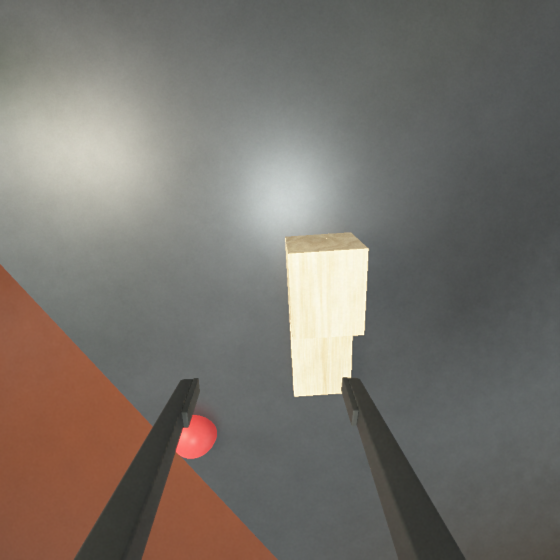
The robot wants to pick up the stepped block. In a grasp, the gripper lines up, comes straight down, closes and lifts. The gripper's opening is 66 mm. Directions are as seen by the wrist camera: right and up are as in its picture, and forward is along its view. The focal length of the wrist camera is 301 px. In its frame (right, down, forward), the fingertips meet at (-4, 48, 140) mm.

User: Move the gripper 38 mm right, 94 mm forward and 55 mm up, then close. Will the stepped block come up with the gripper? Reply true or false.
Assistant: true

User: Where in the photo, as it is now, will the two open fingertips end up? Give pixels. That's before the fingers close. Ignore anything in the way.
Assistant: (280, 271) and (365, 271)

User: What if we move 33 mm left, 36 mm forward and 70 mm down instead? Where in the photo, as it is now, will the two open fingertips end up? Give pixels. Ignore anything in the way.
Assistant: (159, 483) and (272, 481)

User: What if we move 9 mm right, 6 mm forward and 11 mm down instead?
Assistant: (222, 402) and (357, 401)

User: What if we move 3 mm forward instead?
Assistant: (201, 381) and (339, 380)

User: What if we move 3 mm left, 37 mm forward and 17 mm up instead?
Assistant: (210, 333) and (322, 333)

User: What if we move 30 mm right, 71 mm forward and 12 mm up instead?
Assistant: (269, 332) and (362, 331)

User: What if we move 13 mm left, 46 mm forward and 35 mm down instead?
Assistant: (197, 415) and (304, 413)

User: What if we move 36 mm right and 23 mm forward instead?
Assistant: (277, 369) and (398, 368)

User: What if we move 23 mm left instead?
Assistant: (150, 384) and (292, 383)
